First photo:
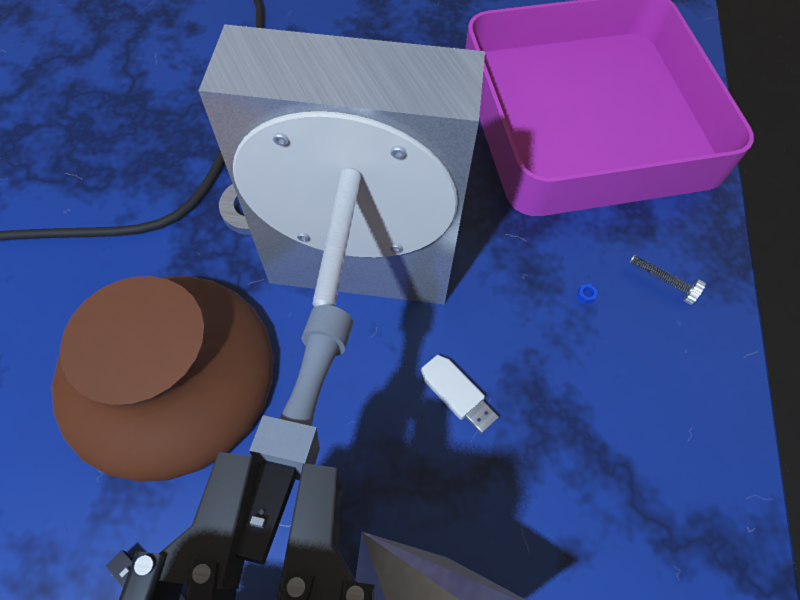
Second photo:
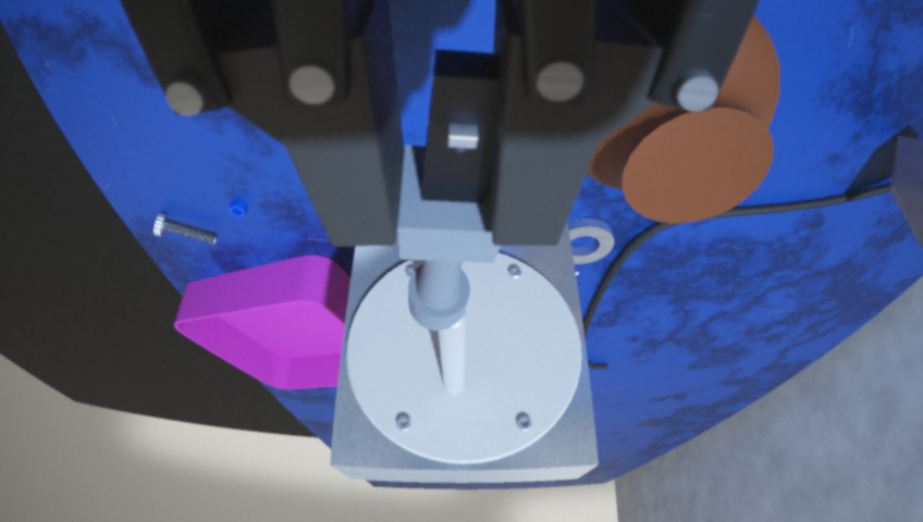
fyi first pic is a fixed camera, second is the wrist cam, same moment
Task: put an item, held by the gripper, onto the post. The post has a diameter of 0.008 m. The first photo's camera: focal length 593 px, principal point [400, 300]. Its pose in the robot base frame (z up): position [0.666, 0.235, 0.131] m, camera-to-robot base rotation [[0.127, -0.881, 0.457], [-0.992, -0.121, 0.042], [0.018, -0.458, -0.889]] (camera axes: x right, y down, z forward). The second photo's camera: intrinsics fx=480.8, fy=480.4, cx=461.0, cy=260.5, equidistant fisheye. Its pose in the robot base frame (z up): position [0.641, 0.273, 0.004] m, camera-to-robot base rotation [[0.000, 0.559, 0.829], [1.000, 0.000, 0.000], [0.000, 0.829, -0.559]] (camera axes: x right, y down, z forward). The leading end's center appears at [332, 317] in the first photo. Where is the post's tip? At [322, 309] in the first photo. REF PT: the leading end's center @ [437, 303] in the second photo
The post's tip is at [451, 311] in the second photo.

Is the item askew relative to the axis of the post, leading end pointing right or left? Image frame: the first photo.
Right
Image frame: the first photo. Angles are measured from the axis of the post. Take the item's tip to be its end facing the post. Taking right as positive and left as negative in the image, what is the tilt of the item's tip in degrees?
7°
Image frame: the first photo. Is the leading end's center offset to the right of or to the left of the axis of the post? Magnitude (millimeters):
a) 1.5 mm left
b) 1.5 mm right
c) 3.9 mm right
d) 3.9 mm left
c
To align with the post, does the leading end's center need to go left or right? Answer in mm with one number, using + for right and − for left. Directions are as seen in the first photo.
-3.9
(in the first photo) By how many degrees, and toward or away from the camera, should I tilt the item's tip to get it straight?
8 degrees, toward the camera.
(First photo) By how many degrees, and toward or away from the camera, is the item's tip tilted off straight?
8 degrees, away from the camera.
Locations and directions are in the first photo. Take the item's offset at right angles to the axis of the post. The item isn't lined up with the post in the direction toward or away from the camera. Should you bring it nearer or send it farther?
Nearer
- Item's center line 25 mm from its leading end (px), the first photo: [311, 378]
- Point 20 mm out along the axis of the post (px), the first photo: [311, 362]
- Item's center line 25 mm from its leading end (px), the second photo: [442, 264]
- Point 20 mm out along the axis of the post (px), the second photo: [449, 271]
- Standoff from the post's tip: 2.1 mm
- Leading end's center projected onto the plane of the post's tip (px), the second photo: [437, 307]
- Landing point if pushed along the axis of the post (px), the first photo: [333, 312]
